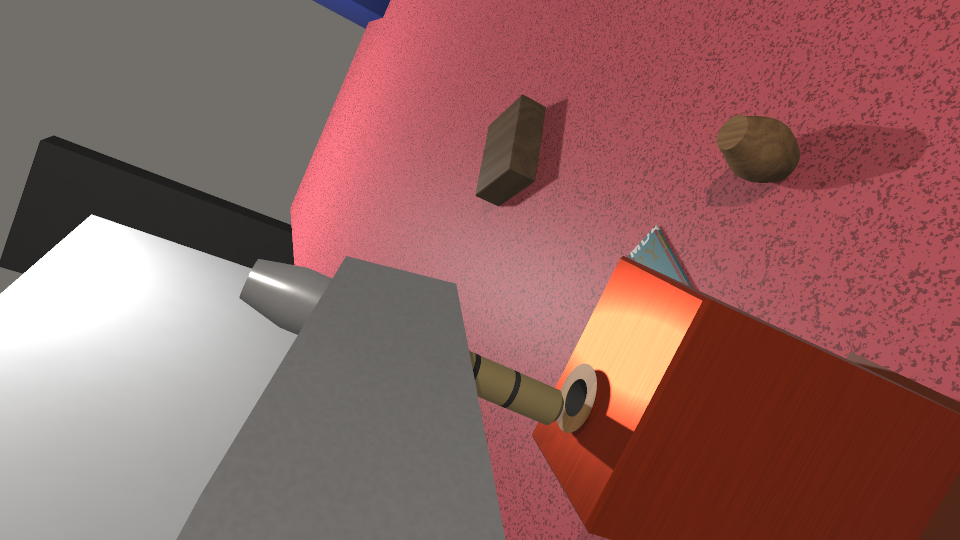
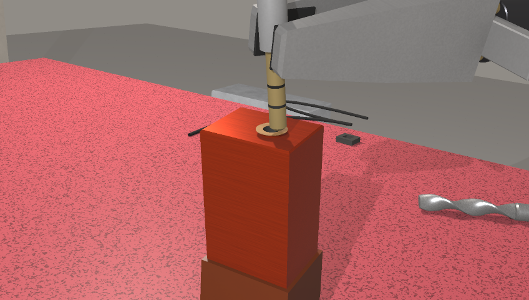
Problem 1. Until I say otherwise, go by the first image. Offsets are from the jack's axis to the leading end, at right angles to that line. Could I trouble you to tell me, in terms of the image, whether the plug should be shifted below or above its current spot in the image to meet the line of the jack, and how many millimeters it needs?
Above, 2.9 mm
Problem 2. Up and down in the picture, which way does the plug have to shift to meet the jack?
Up
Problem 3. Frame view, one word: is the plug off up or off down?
down
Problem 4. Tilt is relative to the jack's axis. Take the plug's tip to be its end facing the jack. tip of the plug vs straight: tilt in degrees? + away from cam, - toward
-2°
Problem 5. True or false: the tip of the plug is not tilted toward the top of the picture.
True
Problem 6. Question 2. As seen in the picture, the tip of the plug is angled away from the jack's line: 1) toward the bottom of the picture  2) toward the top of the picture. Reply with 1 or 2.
1
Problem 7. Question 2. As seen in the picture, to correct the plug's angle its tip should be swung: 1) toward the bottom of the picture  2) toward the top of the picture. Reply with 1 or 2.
2
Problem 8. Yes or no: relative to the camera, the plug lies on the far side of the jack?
Yes
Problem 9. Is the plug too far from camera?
Yes
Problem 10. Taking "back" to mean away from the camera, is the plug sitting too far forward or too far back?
too far back
